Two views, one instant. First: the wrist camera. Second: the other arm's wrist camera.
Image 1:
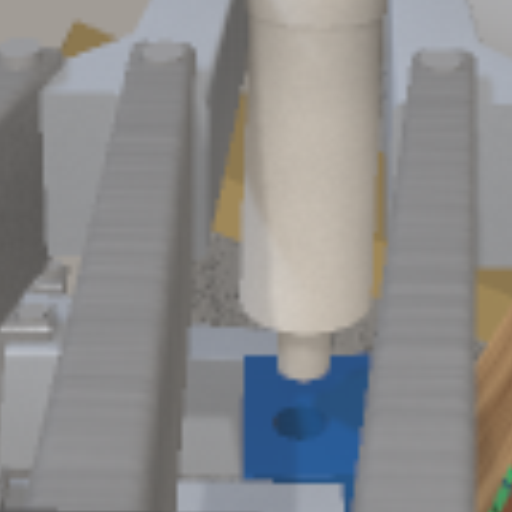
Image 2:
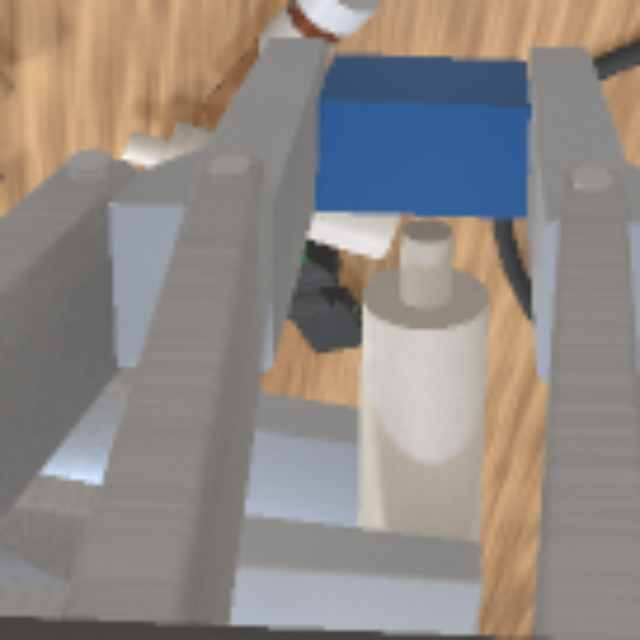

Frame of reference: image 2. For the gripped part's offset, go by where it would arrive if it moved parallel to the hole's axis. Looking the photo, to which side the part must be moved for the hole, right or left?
Left

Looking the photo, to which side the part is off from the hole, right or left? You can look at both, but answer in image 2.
Right
